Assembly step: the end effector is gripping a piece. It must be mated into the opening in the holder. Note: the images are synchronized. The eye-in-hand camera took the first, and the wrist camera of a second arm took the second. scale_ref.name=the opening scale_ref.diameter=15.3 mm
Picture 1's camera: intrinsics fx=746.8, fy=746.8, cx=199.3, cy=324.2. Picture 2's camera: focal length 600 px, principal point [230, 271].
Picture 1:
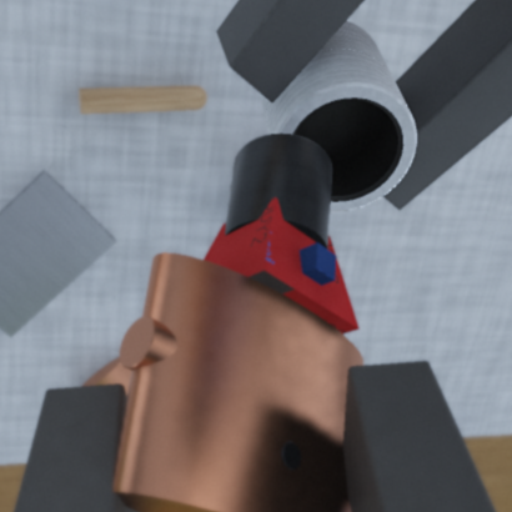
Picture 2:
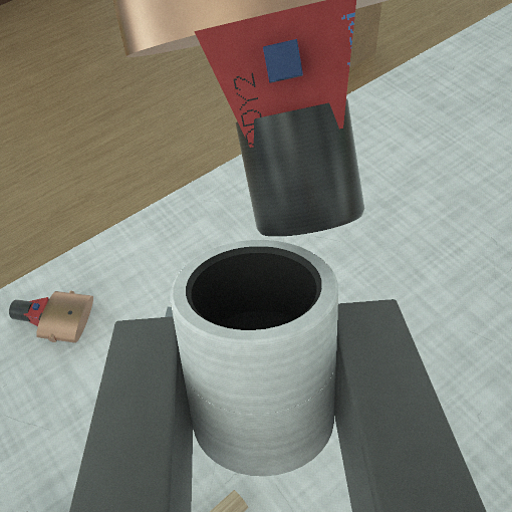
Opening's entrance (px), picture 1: [344, 152]
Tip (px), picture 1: [283, 165]
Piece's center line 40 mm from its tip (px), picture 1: [255, 446]
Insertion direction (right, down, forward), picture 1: [-0.02, -0.67, 0.74]
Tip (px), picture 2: [310, 222]
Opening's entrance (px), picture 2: [253, 284]
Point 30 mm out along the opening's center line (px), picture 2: [234, 26]
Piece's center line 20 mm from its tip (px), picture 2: [280, 55]
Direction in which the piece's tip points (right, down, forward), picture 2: [0.20, 0.95, 0.24]
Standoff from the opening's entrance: 4.8 mm
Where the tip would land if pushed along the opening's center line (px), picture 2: [310, 254]
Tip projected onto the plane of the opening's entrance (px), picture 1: [279, 147]

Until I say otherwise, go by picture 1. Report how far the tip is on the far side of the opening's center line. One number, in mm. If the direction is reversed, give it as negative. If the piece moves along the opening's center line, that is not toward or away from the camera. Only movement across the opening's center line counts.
-3.8

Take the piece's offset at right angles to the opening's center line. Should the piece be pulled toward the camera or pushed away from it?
pushed

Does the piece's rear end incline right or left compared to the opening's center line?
Left

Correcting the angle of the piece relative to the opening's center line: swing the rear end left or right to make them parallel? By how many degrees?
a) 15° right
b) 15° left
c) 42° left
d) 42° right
a

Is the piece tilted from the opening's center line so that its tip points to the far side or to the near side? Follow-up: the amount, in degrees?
Near side, 18°

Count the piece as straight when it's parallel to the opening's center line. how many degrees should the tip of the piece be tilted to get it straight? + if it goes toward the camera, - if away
-18°

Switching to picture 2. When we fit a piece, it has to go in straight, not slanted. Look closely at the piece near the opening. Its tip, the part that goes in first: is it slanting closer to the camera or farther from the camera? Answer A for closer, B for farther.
A

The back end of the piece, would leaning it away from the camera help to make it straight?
No
